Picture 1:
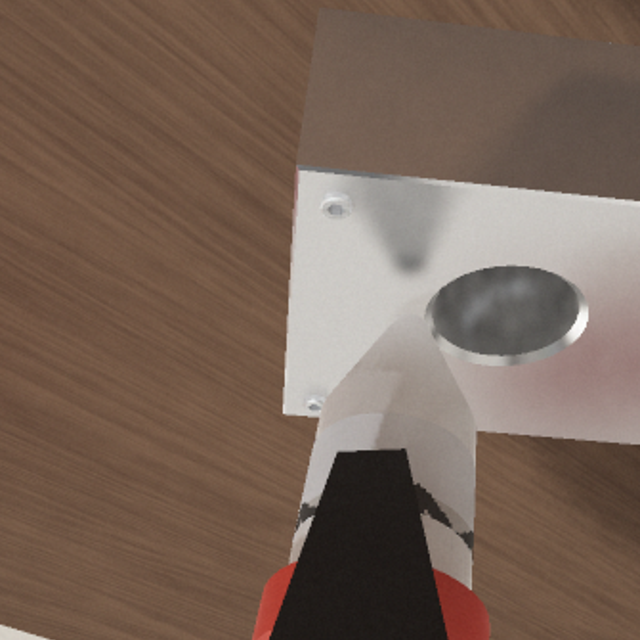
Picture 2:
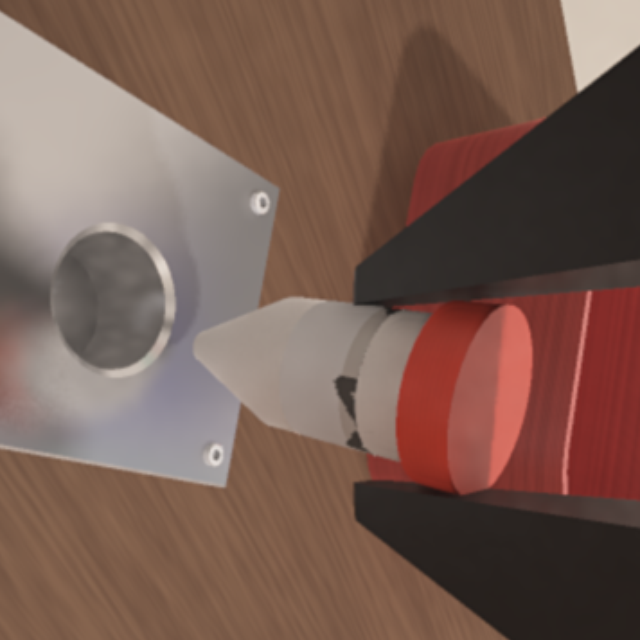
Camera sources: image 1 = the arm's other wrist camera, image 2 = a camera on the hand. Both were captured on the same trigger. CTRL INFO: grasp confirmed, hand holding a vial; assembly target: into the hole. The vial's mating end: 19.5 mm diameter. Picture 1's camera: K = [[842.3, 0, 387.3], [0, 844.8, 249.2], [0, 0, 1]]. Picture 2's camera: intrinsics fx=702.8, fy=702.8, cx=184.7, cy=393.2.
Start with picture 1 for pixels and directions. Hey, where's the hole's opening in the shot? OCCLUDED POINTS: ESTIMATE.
[505, 319]

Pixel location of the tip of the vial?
[410, 326]

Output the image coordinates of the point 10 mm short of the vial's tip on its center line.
[403, 380]

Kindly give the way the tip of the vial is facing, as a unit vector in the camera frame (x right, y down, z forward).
[0.11, -0.64, 0.76]

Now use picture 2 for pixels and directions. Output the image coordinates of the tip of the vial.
[203, 345]

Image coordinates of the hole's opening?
[117, 300]

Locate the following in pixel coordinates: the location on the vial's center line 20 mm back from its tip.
[301, 365]

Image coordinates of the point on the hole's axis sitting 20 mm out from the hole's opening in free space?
[203, 293]

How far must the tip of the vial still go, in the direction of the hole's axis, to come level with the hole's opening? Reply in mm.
5.6 mm

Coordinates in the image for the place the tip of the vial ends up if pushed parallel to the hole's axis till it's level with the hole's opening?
[180, 346]

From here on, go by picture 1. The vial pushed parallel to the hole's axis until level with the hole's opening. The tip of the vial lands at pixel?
[410, 295]

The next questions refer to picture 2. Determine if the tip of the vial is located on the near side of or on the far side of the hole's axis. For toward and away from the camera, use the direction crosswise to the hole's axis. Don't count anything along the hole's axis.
far side

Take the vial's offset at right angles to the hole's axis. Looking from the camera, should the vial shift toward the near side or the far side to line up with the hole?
Near side

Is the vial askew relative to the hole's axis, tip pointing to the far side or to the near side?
near side

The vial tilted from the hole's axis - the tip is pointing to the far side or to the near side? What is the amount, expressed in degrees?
3° to the near side

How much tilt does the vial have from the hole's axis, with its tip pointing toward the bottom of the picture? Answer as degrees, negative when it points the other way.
-9

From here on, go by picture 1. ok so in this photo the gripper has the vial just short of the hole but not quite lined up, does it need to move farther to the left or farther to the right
farther to the right

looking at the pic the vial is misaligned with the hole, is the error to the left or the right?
to the left
